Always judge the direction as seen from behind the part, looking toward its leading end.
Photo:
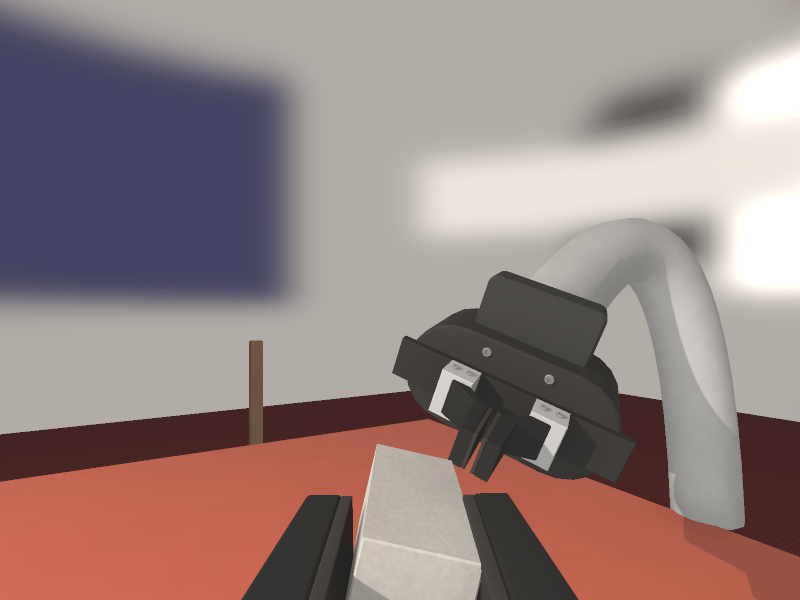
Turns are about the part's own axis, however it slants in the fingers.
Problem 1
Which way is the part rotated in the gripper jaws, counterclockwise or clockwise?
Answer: Clockwise
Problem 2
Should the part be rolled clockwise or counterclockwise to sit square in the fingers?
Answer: Counterclockwise
